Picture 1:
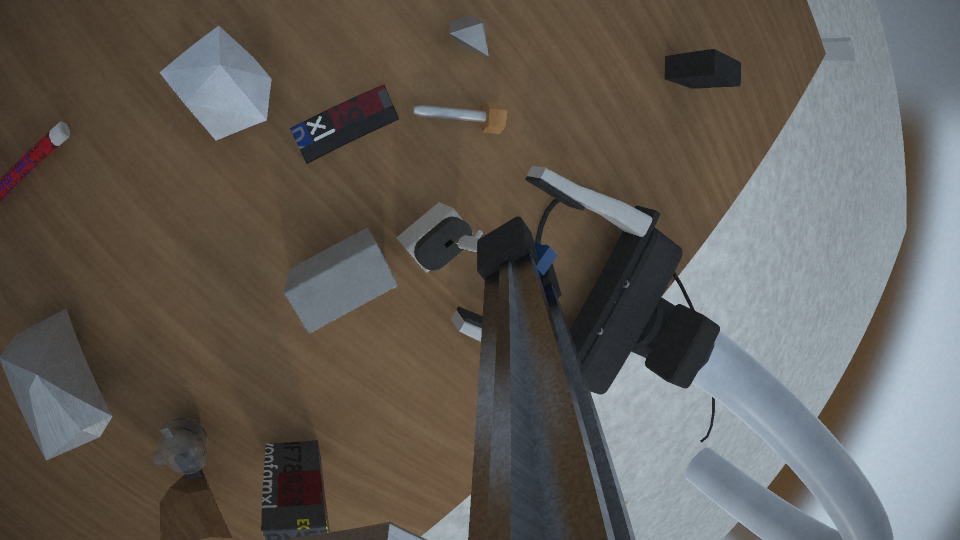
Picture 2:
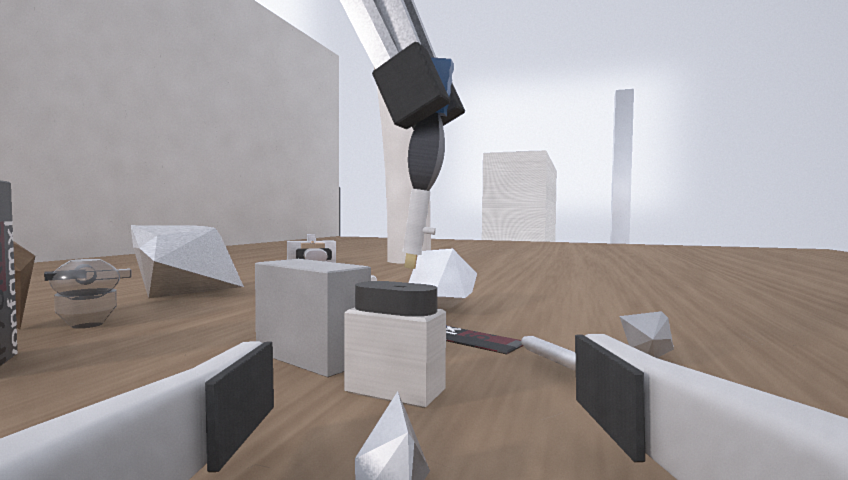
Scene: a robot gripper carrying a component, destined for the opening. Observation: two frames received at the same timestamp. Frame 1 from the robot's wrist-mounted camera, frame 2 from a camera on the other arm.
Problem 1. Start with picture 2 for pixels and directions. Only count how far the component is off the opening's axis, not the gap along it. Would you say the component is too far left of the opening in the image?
No

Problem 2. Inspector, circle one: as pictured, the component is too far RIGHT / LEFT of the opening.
Right

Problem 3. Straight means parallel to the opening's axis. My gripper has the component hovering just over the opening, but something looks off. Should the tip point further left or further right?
Further right.

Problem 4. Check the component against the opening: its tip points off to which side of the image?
Left

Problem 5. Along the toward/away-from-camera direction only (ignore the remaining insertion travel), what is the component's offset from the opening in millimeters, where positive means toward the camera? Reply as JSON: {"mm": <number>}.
{"mm": 1.5}

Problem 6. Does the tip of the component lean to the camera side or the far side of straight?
It leans to the far side, by 2°.
